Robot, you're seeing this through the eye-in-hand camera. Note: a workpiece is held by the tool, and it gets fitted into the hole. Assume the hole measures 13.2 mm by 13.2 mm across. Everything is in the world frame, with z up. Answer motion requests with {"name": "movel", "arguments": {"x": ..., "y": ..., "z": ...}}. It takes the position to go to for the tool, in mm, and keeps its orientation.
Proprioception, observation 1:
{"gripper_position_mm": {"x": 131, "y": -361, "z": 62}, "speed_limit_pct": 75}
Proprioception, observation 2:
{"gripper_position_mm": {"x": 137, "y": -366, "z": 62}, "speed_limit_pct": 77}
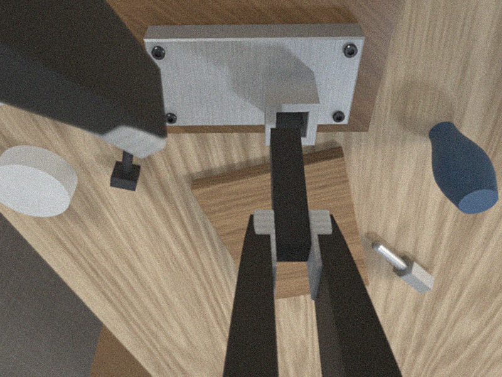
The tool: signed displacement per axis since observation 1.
{"x": 6, "y": -5, "z": 0}

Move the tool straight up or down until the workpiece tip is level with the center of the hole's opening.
{"name": "movel", "arguments": {"x": 137, "y": -366, "z": 53}}
